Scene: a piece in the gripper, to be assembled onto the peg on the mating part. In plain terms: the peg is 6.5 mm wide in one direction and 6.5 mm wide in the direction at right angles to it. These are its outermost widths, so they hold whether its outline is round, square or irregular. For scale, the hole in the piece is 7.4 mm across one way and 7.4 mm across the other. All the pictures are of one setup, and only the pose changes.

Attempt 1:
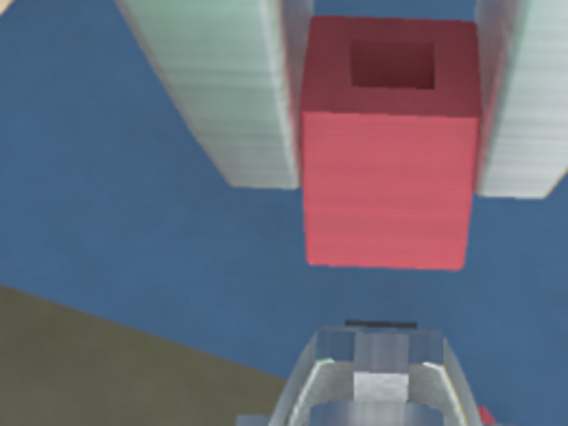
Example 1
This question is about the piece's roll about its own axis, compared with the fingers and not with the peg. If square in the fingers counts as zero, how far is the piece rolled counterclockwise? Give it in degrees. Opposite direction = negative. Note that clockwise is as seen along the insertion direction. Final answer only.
0
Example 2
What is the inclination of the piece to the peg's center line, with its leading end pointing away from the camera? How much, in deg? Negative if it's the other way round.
0
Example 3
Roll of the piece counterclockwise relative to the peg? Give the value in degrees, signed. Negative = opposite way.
0
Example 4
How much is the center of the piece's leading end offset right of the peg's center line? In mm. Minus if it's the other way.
0.0
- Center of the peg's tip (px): (381, 353)
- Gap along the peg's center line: 19.9 mm

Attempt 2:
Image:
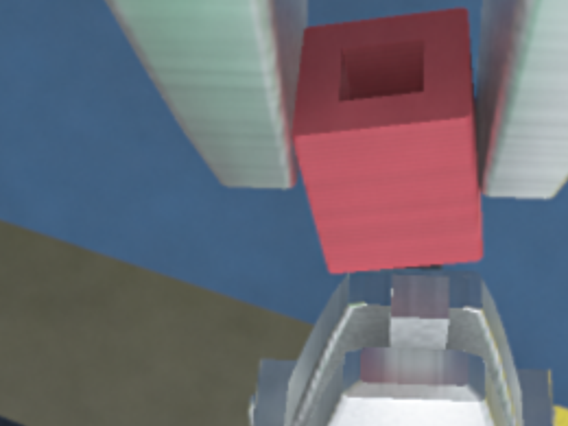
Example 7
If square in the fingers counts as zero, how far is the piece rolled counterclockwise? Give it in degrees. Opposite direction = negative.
0
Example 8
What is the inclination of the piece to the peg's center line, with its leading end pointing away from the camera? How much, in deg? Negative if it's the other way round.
+1
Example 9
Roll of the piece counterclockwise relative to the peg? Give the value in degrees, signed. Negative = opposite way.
0
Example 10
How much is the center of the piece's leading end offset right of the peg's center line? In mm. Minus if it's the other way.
-2.2
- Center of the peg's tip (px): (420, 296)
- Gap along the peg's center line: 12.2 mm
